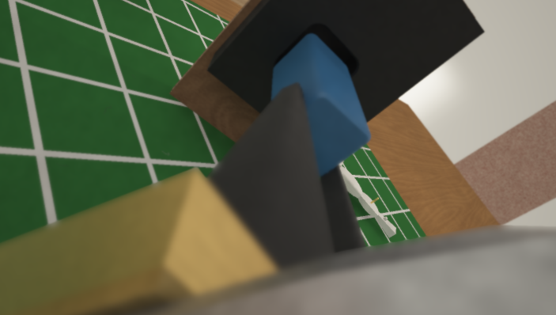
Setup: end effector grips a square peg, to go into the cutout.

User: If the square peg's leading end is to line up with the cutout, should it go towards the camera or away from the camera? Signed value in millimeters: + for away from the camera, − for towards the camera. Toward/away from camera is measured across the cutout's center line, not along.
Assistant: -0.6

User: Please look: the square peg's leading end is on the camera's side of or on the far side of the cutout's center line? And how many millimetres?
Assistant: Far side, 0.6 mm

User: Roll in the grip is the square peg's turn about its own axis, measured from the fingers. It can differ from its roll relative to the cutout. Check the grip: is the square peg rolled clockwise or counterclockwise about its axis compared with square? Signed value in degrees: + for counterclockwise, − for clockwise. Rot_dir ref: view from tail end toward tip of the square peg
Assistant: 21

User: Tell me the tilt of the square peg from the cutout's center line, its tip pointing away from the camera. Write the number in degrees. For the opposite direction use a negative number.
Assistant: 0

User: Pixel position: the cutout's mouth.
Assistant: (316, 66)

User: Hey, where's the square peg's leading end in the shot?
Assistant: (310, 69)

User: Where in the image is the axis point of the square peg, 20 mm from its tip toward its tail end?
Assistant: (313, 94)

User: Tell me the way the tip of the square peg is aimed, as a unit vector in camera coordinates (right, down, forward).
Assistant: [-0.01, -0.58, 0.81]

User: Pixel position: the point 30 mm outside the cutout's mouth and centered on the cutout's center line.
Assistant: (322, 106)

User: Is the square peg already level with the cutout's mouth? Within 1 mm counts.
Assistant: Yes

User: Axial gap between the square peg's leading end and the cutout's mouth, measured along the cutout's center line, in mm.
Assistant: 0.2 mm

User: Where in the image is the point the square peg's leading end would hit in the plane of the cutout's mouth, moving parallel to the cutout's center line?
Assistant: (310, 69)
